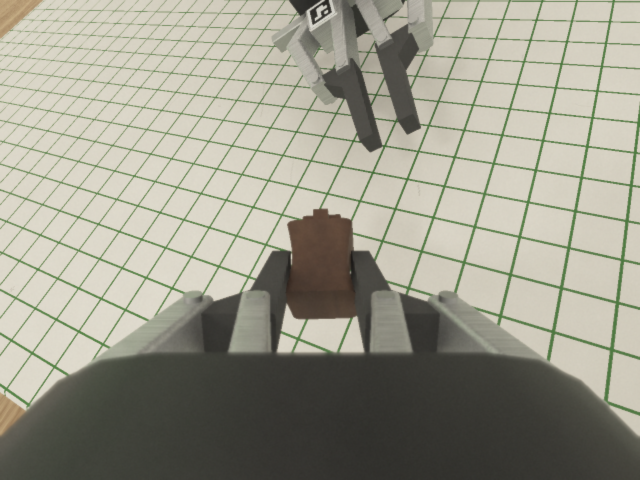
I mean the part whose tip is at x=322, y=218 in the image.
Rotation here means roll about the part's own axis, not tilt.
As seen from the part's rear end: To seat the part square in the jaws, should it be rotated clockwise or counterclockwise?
clockwise
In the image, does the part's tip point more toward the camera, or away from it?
away
